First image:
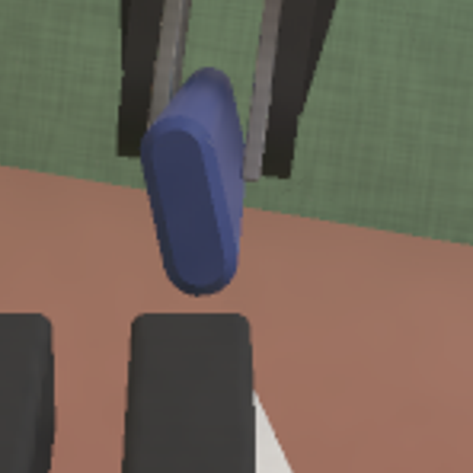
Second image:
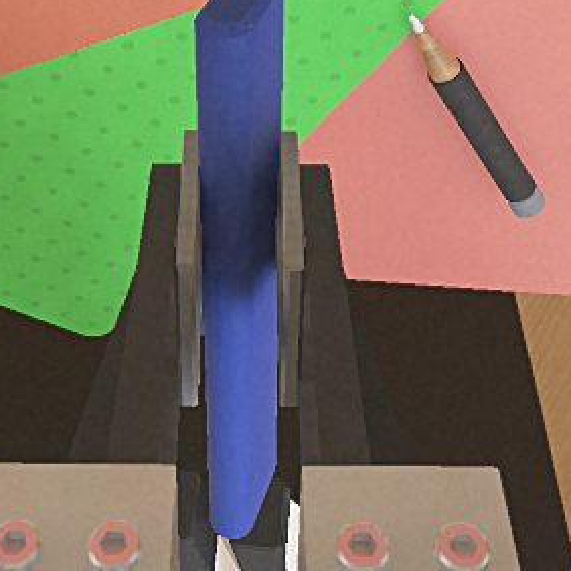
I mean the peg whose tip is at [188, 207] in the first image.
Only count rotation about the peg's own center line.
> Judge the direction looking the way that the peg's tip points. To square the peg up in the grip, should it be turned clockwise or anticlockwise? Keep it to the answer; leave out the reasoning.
anticlockwise

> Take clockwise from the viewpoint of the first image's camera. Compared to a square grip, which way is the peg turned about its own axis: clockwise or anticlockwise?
anticlockwise

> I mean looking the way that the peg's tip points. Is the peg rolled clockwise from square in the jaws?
yes

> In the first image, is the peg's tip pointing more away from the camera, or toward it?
toward

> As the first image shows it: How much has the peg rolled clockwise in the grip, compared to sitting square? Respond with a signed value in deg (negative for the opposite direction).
-20
